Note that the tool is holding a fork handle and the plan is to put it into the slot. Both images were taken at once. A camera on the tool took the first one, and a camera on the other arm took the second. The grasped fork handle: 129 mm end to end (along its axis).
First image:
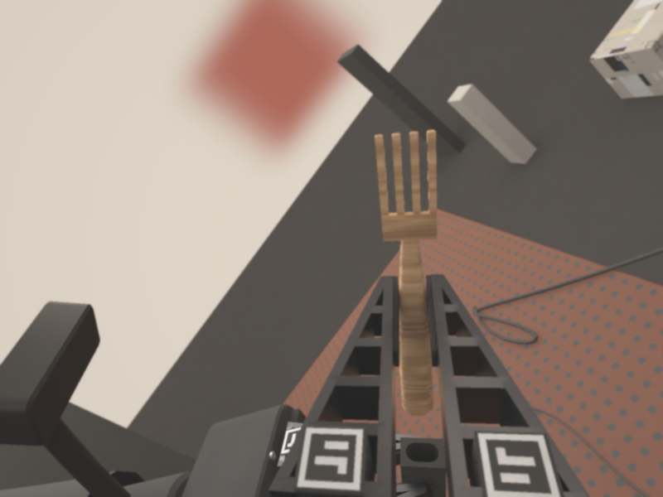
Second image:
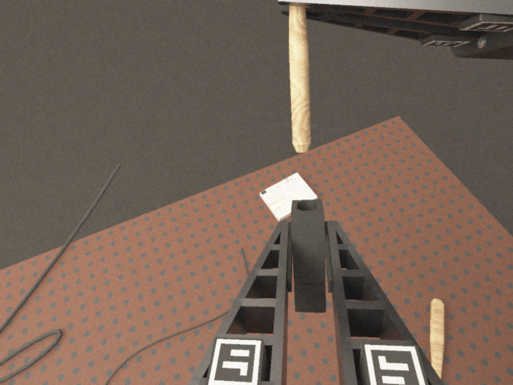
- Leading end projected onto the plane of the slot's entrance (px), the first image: (419, 449)
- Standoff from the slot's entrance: 27.3 mm
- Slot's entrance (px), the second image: (307, 205)
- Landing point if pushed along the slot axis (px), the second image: (304, 206)
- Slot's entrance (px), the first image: (422, 452)
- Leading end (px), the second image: (302, 151)
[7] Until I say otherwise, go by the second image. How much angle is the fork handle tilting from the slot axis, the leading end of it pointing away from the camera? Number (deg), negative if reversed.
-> 0
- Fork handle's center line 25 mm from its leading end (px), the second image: (300, 96)
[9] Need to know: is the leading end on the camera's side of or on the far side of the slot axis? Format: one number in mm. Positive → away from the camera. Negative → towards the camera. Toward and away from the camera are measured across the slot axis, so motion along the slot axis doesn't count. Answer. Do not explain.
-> -1.0
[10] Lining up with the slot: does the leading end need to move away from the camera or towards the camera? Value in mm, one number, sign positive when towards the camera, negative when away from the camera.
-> -1.0
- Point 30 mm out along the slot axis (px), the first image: (420, 410)
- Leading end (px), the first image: (418, 411)
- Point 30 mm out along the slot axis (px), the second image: (305, 144)
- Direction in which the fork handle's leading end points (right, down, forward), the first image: [0.14, 0.86, 0.50]
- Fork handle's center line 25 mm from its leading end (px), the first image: (416, 371)
